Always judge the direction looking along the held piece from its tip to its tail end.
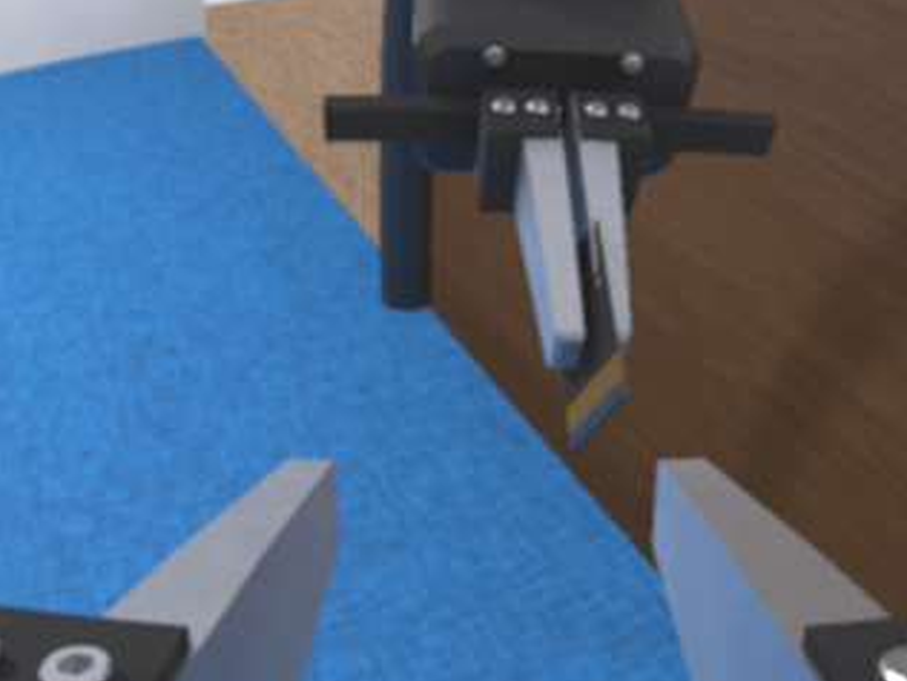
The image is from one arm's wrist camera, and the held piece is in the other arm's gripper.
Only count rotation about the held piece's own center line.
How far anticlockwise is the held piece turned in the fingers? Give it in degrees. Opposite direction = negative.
-18
